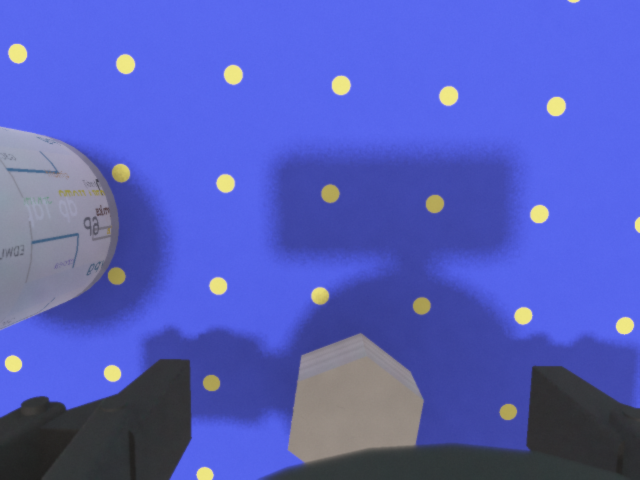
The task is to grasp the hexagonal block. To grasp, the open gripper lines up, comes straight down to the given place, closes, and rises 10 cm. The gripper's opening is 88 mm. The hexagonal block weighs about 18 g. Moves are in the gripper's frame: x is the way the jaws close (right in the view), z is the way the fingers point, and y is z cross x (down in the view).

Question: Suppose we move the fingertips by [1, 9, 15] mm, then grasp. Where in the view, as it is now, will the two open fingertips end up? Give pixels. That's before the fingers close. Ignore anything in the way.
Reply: [211, 405] and [507, 411]

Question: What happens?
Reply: It's held firmly, and lifts cleanly.
